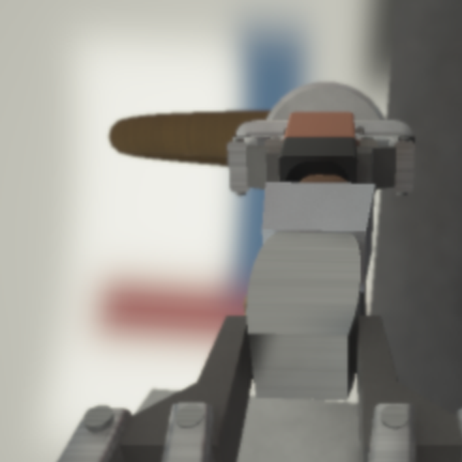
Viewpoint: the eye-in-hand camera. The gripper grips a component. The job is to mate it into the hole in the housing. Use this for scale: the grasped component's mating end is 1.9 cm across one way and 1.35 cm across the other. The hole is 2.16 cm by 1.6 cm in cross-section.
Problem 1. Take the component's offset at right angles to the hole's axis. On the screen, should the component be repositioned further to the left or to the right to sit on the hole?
It should be repositioned further to the left.

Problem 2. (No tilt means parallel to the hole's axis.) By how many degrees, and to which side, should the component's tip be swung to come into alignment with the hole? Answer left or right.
2 degrees, left

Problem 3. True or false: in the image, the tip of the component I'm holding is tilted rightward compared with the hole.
True
